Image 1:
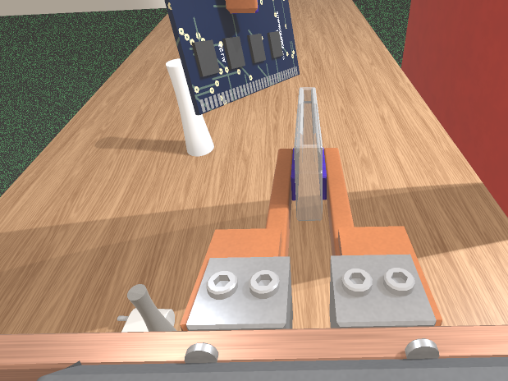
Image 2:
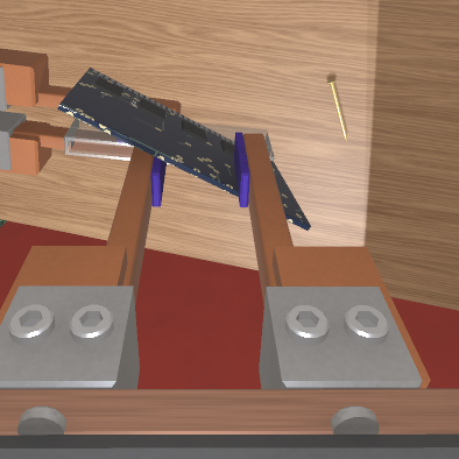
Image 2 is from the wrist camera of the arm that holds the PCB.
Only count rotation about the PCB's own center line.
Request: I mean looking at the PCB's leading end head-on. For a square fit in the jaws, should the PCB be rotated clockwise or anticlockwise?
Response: Clockwise
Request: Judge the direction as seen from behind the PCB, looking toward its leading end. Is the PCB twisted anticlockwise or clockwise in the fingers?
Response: Clockwise
